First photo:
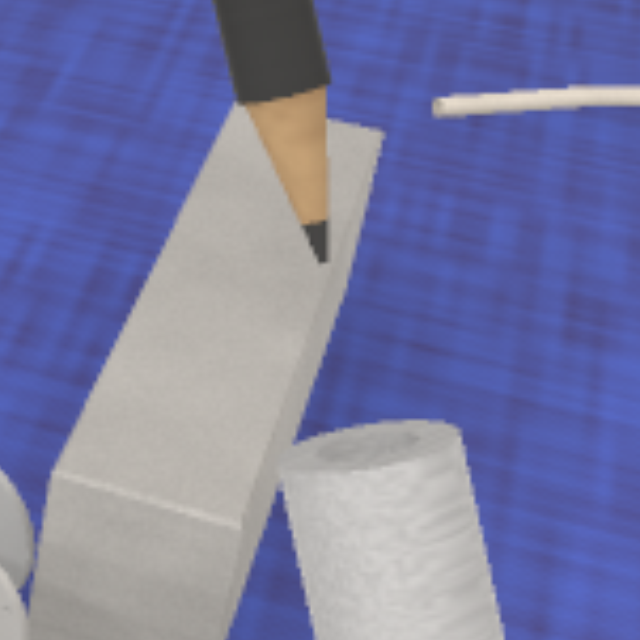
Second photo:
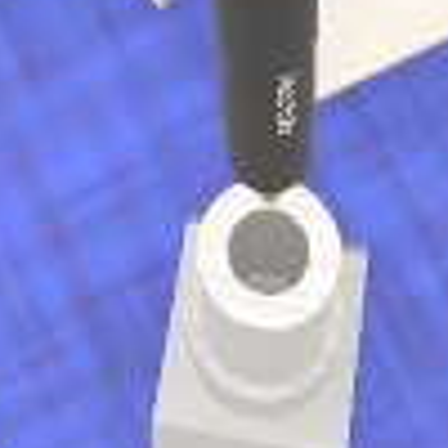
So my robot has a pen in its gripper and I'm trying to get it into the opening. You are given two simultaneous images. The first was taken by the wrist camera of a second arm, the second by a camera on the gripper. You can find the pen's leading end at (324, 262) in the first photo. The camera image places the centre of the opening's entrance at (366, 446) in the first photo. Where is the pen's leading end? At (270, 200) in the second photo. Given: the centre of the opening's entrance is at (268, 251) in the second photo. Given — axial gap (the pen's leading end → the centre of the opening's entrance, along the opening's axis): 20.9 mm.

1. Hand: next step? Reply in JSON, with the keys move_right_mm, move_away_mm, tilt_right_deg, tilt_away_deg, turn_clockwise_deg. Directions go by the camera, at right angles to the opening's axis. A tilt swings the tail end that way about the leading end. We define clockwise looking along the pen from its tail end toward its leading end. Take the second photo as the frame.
{"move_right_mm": 0.1, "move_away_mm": -0.2, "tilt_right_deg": 2, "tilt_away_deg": 0, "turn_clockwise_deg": 0}
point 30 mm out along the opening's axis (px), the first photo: (309, 181)
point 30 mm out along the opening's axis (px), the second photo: (272, 179)
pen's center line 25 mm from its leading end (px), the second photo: (269, 131)
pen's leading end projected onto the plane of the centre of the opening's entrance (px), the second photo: (267, 249)
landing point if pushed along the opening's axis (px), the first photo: (364, 446)
